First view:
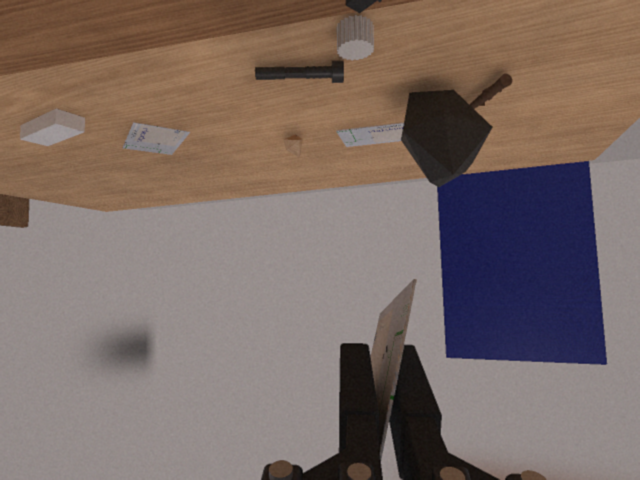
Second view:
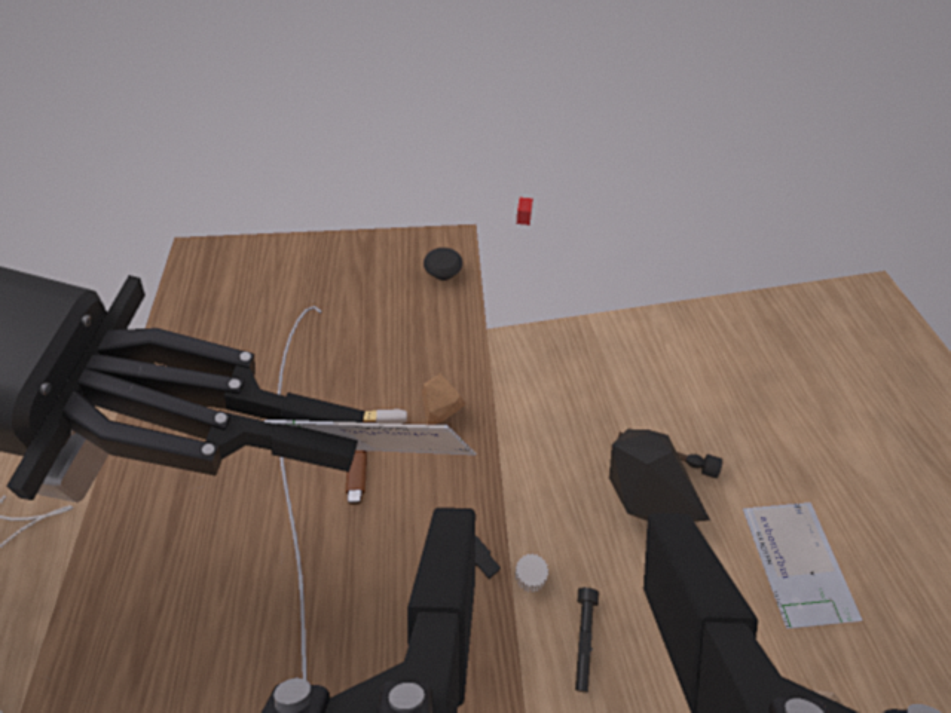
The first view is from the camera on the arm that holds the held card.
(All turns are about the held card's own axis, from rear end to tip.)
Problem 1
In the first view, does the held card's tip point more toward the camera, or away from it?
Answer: Away

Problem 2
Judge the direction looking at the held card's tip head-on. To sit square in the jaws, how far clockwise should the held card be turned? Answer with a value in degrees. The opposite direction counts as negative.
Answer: 13
